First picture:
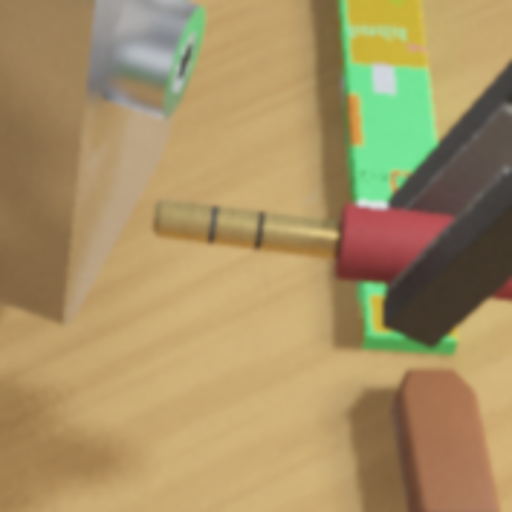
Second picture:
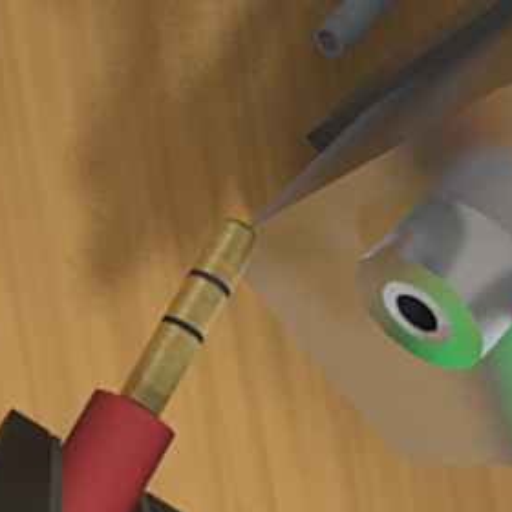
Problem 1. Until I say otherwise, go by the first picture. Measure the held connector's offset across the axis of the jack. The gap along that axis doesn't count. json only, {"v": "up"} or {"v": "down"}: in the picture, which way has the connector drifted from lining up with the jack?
{"v": "down"}
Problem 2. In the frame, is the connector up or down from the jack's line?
It's down from the line in the frame.
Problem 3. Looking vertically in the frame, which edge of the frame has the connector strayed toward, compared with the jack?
The bottom edge
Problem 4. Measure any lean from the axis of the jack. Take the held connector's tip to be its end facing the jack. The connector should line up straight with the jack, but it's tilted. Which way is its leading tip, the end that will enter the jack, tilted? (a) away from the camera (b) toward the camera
b
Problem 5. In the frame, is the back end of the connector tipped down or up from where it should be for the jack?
up
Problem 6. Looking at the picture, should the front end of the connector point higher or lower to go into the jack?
higher
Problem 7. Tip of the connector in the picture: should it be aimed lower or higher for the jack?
higher
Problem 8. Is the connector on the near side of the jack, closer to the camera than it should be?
Yes
